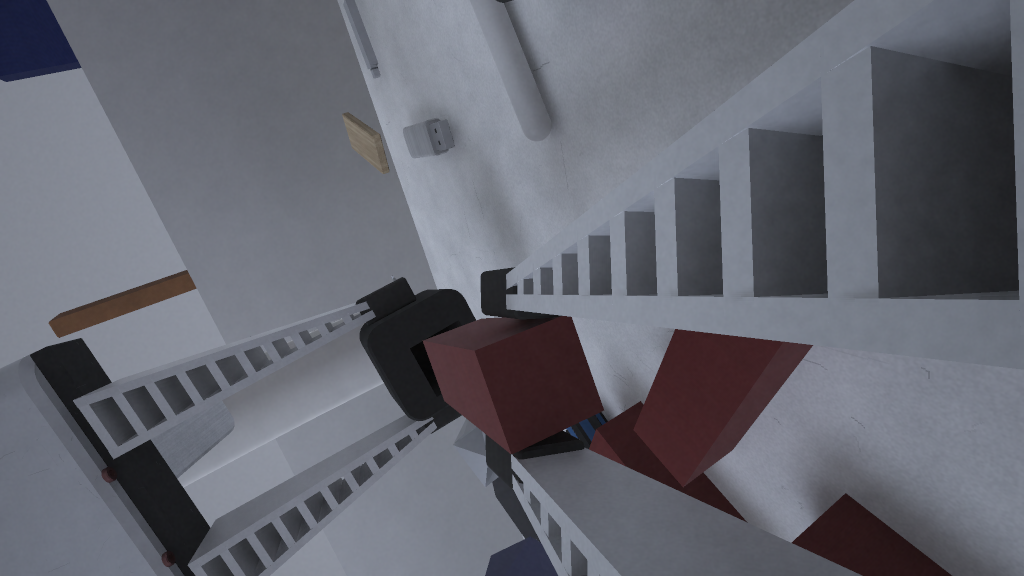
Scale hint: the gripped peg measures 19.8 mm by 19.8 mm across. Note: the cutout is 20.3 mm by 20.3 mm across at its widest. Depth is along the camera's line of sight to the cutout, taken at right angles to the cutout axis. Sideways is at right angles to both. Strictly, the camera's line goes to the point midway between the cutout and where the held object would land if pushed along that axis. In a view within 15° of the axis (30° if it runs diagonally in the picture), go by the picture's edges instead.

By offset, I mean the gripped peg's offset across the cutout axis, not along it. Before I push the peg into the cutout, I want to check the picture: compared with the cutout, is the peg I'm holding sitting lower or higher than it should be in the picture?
higher

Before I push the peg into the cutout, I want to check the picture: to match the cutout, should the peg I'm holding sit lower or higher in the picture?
lower

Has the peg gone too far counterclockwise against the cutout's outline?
No

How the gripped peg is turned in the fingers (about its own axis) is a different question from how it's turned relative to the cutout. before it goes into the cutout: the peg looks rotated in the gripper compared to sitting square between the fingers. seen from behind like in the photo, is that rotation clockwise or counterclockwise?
counterclockwise

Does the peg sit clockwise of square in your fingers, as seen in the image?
No

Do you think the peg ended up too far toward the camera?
Yes

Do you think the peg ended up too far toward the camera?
Yes

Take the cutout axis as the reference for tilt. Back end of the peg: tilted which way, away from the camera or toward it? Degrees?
Toward the camera, 5°

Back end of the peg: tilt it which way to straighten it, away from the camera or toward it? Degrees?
Away from the camera, 5°

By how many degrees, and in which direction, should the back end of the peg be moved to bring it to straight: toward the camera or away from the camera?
5°, away from the camera
